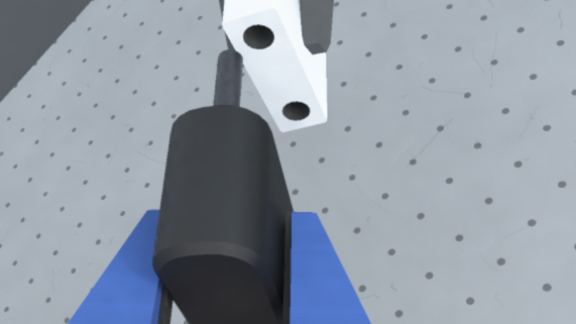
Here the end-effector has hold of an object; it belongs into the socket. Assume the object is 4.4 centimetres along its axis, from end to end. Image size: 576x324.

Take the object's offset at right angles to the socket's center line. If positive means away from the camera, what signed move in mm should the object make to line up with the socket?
-4 mm
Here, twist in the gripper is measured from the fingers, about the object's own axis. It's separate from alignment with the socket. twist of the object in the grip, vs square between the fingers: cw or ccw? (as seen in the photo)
ccw
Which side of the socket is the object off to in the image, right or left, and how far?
Left, 6 mm
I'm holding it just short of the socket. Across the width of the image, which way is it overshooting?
To the left.
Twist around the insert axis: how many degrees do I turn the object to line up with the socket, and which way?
11°, counterclockwise
